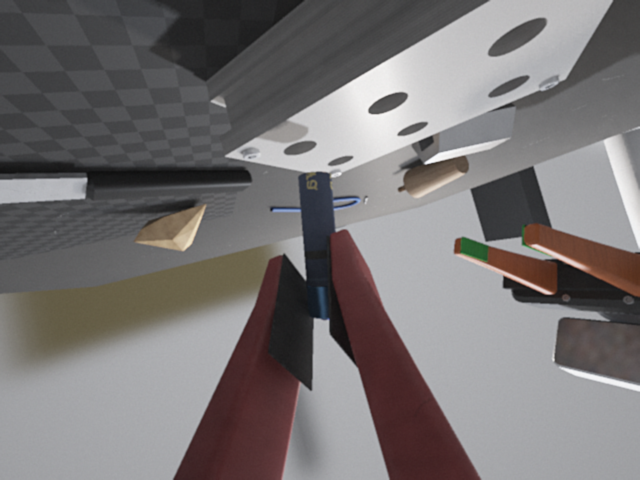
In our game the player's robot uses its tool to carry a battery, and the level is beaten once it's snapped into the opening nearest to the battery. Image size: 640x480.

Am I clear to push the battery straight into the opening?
No. Tilt the battery's rear end 11 deg right and 2 deg toward the camera, pivoting on its leading end. Move the battery 2.3 mm left and 4.1 mm away from the camera. Then slide it straight in.
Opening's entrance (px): (300, 148)
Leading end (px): (314, 174)
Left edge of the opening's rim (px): (283, 153)
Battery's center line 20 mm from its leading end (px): (319, 238)
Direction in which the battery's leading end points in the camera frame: [-0.08, -1.00, 0.00]
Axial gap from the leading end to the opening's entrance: 10.8 mm
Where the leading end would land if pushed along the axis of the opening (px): (305, 142)
